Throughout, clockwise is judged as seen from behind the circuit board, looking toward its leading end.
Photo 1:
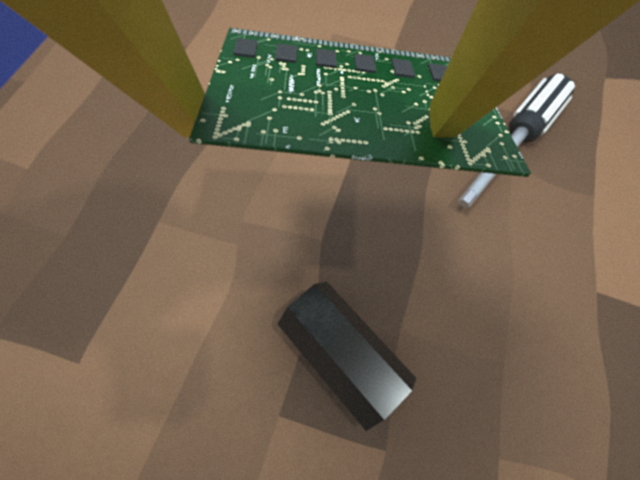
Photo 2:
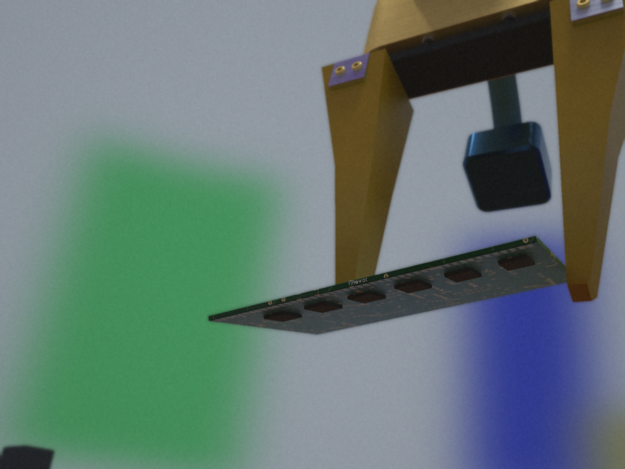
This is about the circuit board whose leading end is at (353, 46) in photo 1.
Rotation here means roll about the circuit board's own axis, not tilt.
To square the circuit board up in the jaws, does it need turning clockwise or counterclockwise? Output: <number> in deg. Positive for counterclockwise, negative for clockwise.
7.2
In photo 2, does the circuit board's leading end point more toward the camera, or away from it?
toward
